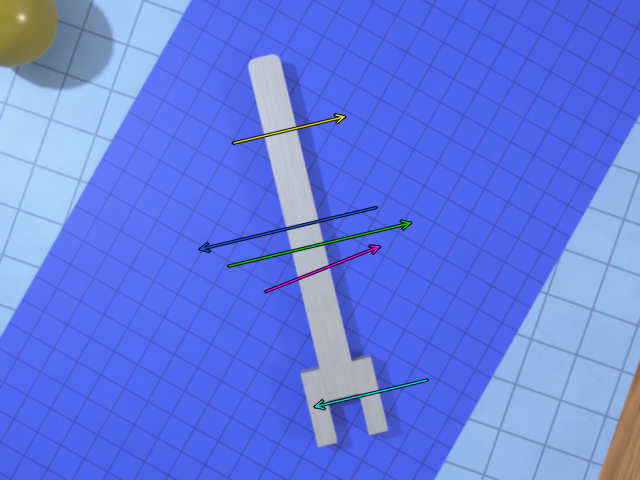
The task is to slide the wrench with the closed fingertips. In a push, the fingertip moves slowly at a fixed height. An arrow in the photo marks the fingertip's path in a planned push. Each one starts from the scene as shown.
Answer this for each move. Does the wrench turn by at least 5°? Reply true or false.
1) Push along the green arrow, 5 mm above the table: true
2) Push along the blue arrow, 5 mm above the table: true
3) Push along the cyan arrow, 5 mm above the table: true
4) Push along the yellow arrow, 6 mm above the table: true
